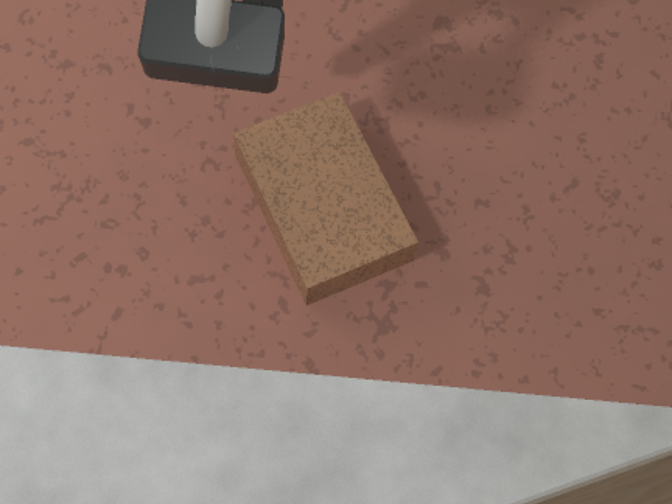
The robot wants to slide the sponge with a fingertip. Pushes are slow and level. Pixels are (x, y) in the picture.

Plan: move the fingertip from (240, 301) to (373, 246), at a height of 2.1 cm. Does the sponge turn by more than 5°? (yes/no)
yes
